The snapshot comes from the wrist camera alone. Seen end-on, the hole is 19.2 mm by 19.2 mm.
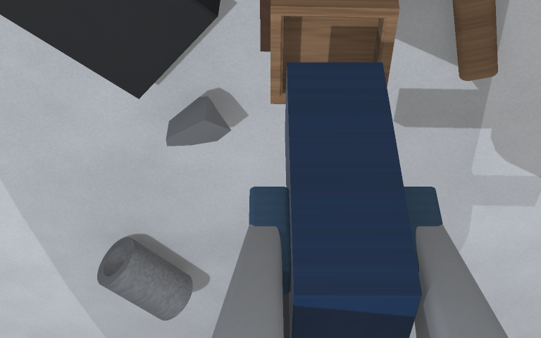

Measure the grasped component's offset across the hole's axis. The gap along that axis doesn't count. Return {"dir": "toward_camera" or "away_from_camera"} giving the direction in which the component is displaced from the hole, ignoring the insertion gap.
{"dir": "away_from_camera"}

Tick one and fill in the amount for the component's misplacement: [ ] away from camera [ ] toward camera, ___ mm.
Away from camera, 2.6 mm

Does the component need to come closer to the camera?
Yes.

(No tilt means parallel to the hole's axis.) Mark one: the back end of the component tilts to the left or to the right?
right
